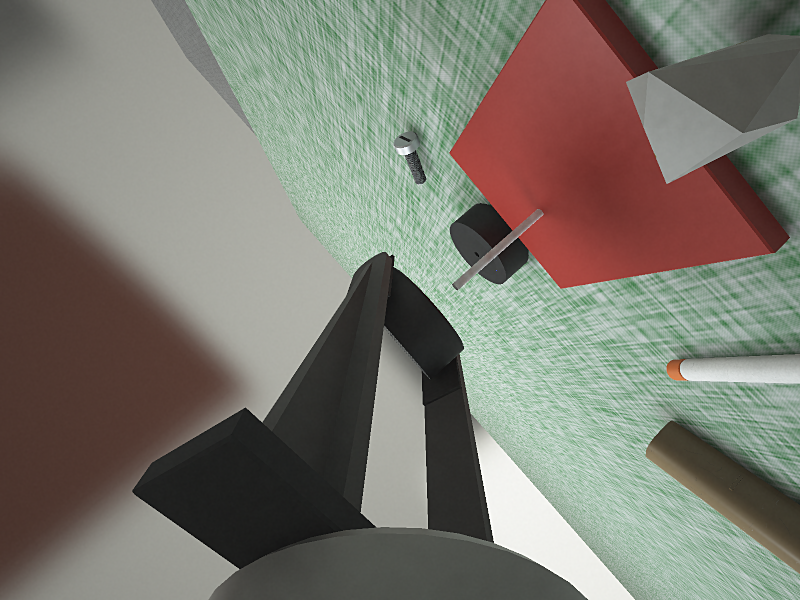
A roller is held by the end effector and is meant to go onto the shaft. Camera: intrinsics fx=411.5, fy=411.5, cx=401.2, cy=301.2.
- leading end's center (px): [426, 307]
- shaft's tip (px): [455, 287]
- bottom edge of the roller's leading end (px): [463, 349]
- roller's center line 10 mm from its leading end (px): [409, 323]
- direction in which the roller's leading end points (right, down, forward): [0.75, -0.66, 0.09]
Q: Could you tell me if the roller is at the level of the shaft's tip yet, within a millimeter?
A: no
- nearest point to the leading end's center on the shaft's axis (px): [429, 309]
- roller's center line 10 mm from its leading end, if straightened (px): [409, 322]
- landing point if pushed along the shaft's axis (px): [452, 284]
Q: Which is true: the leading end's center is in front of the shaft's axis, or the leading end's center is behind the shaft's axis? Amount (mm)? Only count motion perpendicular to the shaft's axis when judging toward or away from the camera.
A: behind, 1 mm
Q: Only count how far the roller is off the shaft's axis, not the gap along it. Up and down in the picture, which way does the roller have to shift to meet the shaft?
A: Down
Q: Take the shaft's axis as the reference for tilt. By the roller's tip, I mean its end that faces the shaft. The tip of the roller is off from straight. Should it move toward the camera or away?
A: away
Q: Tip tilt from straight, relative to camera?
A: 3° toward the camera.
